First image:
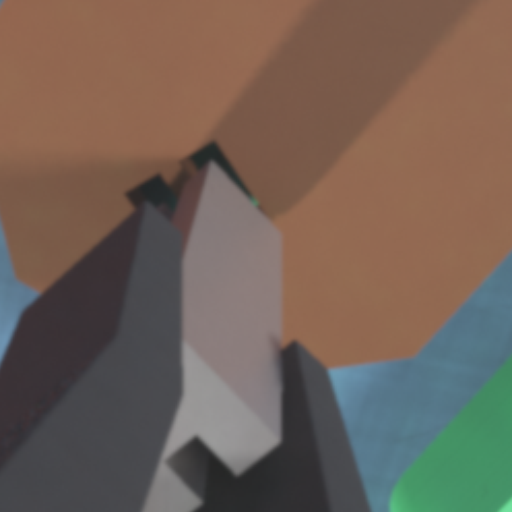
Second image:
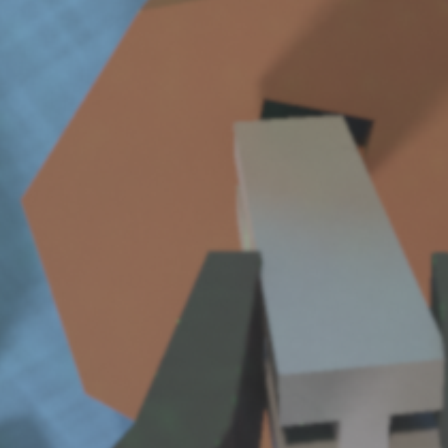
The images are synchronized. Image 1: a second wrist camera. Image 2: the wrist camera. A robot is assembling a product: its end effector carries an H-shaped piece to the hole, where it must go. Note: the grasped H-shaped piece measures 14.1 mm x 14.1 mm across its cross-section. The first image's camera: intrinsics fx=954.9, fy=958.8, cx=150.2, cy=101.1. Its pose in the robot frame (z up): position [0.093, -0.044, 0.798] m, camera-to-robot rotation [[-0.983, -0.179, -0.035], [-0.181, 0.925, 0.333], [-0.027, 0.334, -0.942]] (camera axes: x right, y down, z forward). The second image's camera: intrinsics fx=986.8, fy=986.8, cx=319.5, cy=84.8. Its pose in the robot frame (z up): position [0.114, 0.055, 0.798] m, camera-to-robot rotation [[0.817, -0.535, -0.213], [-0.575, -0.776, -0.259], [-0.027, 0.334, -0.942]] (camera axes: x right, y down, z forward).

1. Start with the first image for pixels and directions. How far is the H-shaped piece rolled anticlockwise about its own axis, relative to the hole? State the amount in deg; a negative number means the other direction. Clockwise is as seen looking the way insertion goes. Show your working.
Across its leading end, its midline runs from (174,193) to (244,266)
Matched to the hole, that would run from (182,187) to (236,271)
So it's rolled about 12° anticlockwise
So: 12
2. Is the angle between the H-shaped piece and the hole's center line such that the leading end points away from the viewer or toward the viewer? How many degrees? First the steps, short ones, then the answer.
If it were straight, the H-shaped piece would be seen about 27° from end-on
It's seen about 19° from end-on
Its tail end leans 27 - 19 = 8° toward the viewer, so its leading end points away from the viewer
So: Away, 8 deg
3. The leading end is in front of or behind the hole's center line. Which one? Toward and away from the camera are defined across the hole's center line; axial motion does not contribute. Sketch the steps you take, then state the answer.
The first image: leading end at (209,229), hole at (197,208)
The second image: leading end at (289,168), hole at (308,160)
Let g be the gap along the axis, d the offset away from the first image's camera, and s the offset to the right in the first image
s ≈ 1.5 mm
In the first image it looks 3.0 mm out along the axis: 0.44 g + 0.9 d - 0.01 s = 3.0
In the second image it looks 1.3 mm out along the axis: 0.41 g - 0.53 d + 0.75 s = 1.3
Solving: g = 2.9 mm, d = 1.9 mm
So: Behind
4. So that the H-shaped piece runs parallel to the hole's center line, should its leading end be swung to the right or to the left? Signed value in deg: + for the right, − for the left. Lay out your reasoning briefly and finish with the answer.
Leading end at (209,229)
30 mm back along its center line: (188,320)
If it were straight, that would be at (218,356)
The difference has a component of 27.3 px to the left
At about 9.2 px/mm, that's 27.3 / 9.2 = 3.0 mm
Its tail end leans asin(3.0 / 30) = 6° that way, so its leading end points to the right
So: -6
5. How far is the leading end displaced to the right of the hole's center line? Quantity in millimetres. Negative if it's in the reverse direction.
1.5
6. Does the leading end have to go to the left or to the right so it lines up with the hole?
Left
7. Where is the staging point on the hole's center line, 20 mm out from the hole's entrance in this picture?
(200,280)
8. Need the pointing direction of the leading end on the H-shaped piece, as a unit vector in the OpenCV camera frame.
[0.14, -0.20, 0.97]
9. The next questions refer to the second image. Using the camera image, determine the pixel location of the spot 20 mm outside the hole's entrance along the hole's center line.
(301,230)
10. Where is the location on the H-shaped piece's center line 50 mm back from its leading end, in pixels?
(359,417)
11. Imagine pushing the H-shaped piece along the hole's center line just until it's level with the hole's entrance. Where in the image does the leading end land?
(290,159)
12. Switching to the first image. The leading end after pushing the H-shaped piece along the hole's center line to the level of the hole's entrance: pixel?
(208,220)
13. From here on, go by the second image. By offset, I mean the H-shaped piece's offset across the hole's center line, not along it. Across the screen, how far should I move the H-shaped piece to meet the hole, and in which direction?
2.4 mm to the right
